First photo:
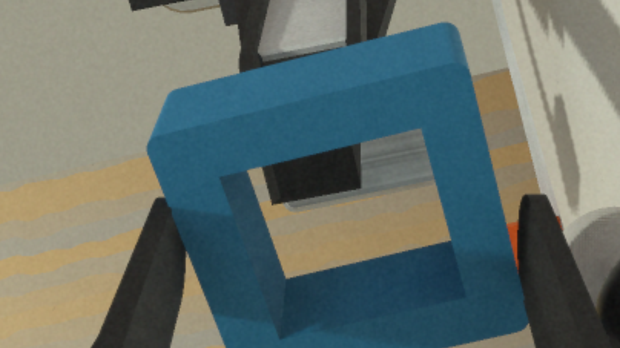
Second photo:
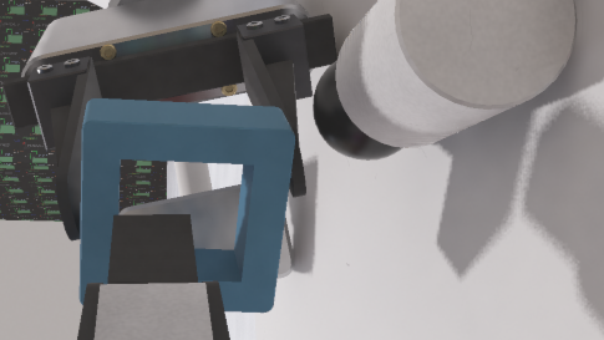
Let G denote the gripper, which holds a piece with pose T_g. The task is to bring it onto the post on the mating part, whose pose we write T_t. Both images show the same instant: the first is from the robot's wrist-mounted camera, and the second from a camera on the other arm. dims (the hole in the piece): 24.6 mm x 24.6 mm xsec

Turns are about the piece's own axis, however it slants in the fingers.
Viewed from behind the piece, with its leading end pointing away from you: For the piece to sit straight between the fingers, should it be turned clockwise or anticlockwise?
Clockwise
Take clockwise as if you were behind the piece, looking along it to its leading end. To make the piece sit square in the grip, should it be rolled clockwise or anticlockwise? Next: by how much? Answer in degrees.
Clockwise, 14.8°
